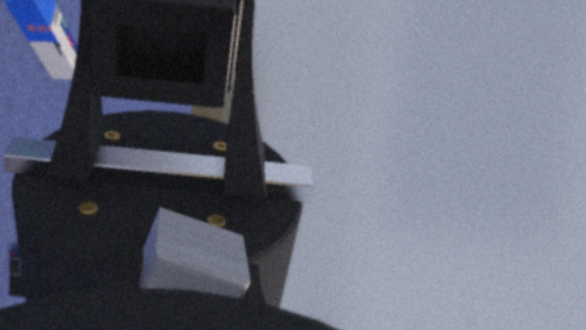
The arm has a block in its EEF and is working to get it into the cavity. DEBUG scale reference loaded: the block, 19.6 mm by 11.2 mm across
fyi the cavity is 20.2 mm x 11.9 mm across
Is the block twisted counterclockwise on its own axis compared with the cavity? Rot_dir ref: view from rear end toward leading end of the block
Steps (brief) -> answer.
Across its leading end, its midline runs from (155, 228) to (228, 253)
Matched to the cavity, that would run from (153, 238) to (231, 243)
So it's rolled about 16° clockwise
Answer: no
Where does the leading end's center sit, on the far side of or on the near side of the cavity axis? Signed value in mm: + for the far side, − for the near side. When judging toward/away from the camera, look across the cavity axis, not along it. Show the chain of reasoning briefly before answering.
Leading end at (192, 240), cavity at (160, 54)
Gap along the axis ≈ 24.6 mm
Pushed straight in, it lands at (198, 182)
Its miss has a component of 118.5 px to the far side
Scale that way ≈ 3.79 px/mm
Offset = 118.5 / 3.79 = 31.3 mm
Answer: +31.3
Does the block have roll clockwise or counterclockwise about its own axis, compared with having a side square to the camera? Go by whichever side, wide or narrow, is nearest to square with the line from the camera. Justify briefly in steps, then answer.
Across its leading end, its midline runs from (155, 228) to (228, 253)
Square to the camera, that would run from (153, 241) to (231, 240)
So it's rolled about 22° clockwise
Answer: clockwise
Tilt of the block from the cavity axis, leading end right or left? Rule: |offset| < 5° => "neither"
neither
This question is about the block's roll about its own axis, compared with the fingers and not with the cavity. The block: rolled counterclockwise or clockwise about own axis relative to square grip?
clockwise
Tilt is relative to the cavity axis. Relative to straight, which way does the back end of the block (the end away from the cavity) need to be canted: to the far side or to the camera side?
Far side
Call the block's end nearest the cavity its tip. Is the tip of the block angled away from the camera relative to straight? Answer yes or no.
yes
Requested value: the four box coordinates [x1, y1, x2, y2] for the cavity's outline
[115, 23, 207, 84]
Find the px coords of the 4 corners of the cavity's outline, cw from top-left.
(115, 23), (207, 32), (202, 84), (115, 75)
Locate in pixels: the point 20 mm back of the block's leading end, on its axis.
(193, 287)
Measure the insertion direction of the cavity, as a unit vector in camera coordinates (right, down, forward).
[0.07, -0.61, 0.79]
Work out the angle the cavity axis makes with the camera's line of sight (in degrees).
22°
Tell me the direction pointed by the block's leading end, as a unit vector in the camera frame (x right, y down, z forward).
[0.00, -0.47, 0.88]
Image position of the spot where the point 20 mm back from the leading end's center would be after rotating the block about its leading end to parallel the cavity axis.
(186, 301)
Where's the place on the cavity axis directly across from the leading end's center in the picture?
(146, 102)
